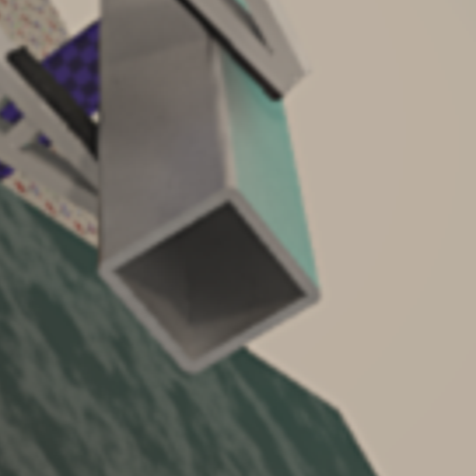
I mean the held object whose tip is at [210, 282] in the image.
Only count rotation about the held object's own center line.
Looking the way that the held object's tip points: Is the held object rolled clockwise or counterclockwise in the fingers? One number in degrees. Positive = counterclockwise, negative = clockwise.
12
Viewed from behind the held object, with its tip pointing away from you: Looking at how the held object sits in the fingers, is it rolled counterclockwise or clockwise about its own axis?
counterclockwise
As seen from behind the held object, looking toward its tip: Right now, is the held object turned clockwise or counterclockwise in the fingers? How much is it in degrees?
12° counterclockwise
